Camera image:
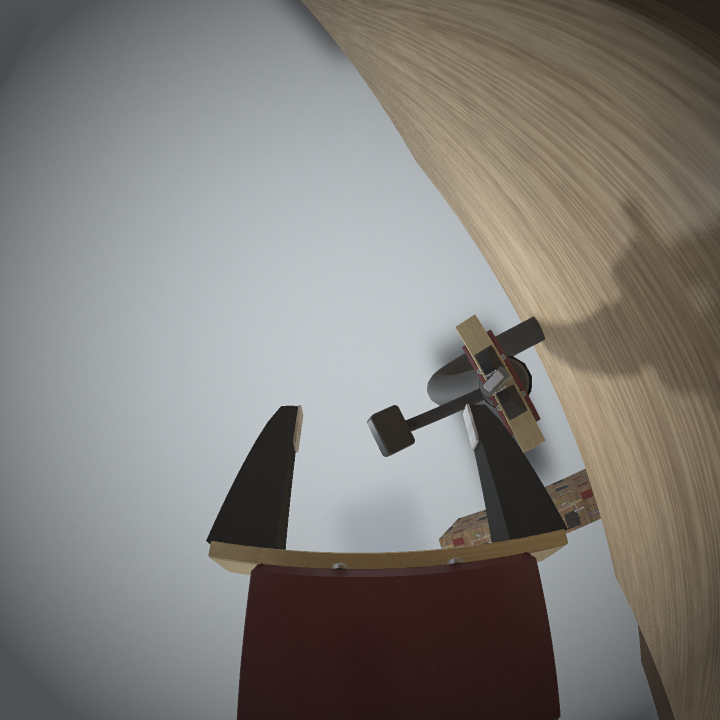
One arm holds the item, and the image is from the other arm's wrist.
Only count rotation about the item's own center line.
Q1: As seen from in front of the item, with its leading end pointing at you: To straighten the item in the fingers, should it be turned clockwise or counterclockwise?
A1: clockwise
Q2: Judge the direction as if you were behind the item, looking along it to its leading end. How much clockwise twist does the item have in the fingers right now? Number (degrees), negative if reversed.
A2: 15
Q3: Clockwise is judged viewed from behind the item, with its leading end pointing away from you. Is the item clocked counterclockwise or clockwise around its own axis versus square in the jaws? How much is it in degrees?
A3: 15° clockwise
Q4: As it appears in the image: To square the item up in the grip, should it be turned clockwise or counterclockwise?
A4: clockwise
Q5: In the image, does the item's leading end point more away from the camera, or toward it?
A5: toward
